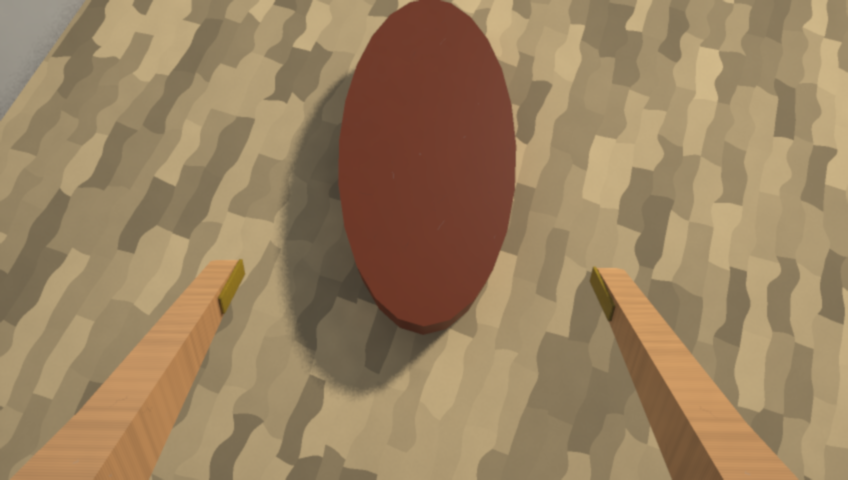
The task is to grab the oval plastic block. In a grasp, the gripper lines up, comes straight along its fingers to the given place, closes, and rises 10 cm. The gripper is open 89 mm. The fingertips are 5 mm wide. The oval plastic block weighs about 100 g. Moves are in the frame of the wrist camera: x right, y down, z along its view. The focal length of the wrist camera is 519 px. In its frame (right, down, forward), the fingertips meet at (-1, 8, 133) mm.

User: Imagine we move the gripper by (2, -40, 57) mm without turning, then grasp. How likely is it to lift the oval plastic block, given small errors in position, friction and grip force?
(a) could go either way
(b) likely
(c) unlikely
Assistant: b

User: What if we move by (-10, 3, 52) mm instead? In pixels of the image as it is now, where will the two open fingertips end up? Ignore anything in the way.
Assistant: (267, 267) and (516, 272)

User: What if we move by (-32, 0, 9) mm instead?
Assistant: (138, 264) and (463, 271)
